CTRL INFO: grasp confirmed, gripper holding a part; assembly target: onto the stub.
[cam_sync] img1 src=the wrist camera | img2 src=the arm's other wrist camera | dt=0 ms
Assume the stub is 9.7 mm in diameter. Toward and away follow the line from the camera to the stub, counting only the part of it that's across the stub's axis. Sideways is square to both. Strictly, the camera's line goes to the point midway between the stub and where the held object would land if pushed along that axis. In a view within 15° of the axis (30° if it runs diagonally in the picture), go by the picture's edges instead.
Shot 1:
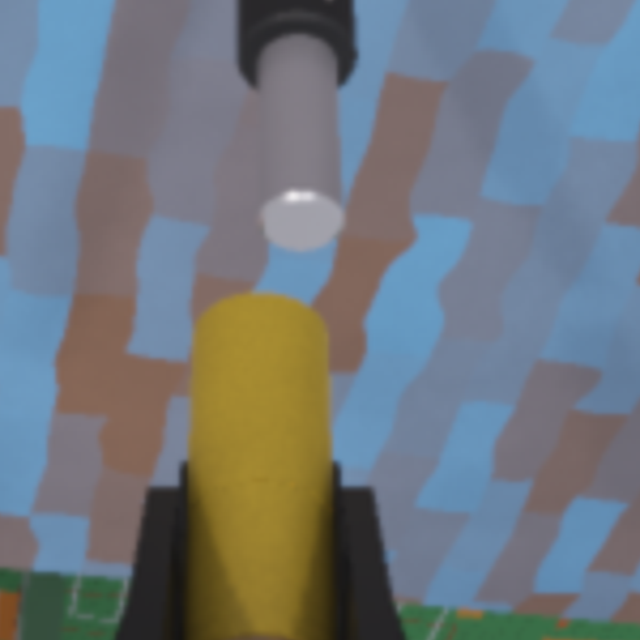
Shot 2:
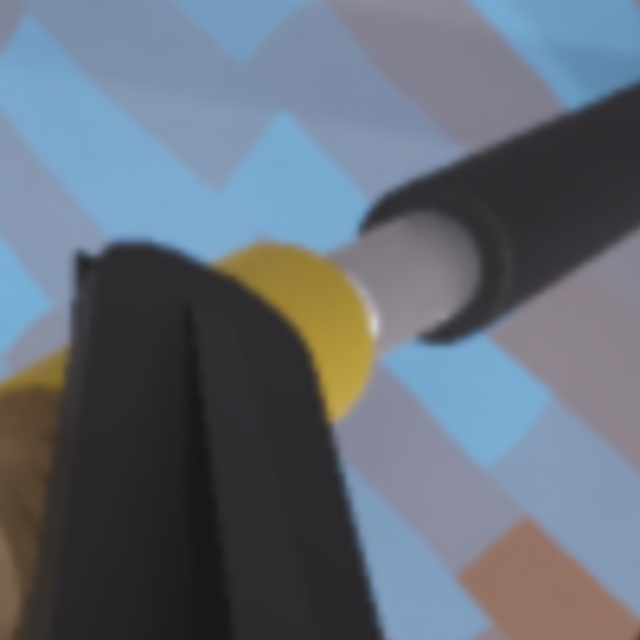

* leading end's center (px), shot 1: (260, 336)
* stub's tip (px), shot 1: (301, 225)
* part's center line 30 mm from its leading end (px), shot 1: (260, 578)
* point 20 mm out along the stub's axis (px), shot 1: (304, 365)
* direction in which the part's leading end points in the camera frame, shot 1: [0.00, -0.72, 0.70]
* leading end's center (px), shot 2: (281, 337)
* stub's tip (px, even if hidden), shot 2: (316, 324)
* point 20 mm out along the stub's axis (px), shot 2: (215, 378)
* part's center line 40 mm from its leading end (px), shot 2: (47, 493)
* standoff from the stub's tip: 17.7 mm
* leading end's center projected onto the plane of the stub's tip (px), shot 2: (365, 292)
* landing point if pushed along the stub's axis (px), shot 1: (259, 213)

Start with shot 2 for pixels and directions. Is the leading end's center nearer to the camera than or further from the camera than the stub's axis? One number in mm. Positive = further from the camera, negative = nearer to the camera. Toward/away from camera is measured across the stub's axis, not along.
-5.1

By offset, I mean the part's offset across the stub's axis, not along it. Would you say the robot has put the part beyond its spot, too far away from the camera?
No

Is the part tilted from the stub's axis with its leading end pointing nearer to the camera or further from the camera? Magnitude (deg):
further, 1 deg

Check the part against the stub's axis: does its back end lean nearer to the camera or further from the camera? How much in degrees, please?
nearer, 1 deg

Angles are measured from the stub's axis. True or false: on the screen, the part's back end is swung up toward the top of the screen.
False

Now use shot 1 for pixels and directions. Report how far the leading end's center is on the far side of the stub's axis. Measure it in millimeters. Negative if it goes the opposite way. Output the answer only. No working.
-2.1

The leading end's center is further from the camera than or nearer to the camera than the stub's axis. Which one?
nearer
